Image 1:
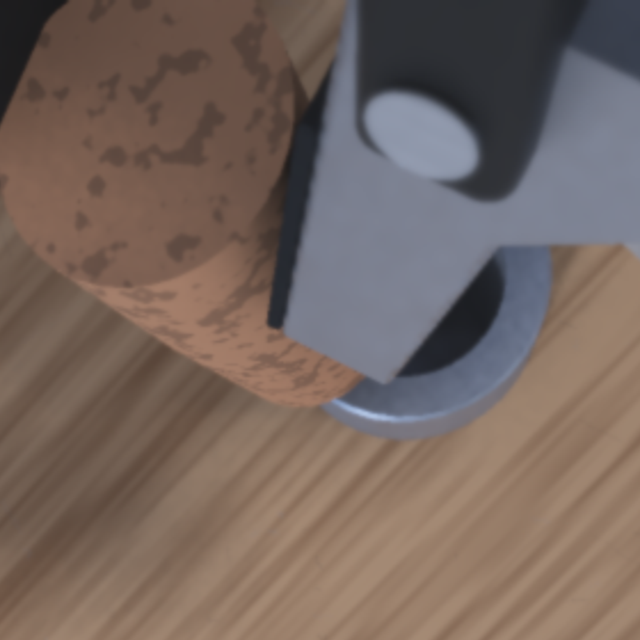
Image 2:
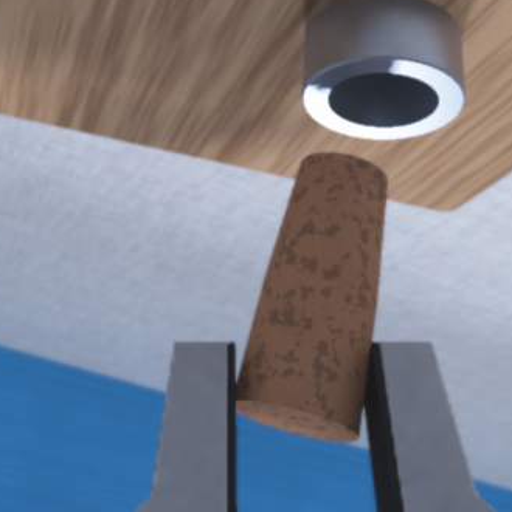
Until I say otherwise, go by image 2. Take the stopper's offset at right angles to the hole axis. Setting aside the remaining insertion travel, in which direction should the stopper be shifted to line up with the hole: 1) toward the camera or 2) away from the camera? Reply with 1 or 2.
1
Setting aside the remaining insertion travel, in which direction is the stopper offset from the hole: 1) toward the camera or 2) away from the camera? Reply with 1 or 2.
2
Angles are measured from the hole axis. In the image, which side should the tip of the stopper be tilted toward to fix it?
Left
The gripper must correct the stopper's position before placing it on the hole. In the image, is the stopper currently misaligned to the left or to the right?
To the left
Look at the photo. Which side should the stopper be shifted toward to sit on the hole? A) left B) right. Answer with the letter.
B
